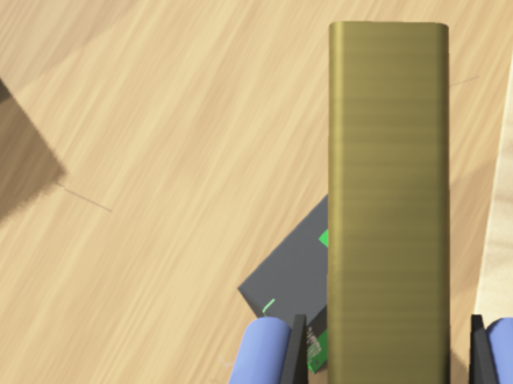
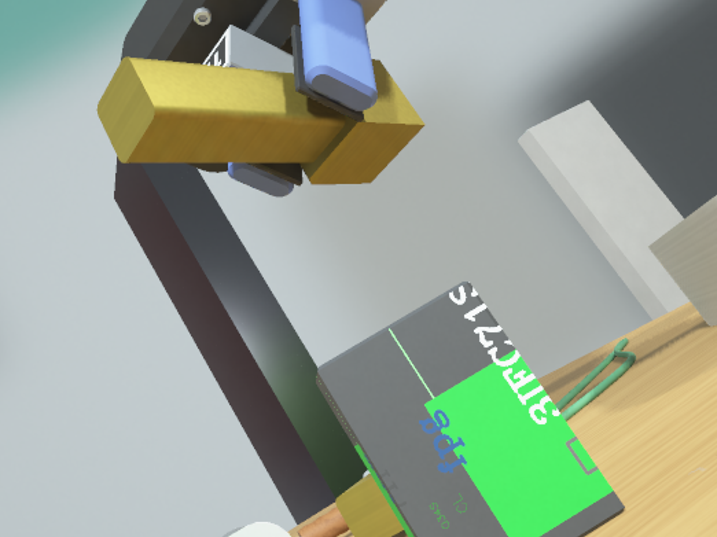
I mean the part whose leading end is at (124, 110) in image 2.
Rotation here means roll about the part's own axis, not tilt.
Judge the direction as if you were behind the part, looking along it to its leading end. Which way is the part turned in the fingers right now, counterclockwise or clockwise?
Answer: clockwise
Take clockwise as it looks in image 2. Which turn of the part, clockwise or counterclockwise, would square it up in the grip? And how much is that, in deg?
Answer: clockwise, 3°
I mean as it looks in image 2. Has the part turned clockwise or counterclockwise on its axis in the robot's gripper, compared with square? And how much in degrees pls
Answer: counterclockwise, 3°
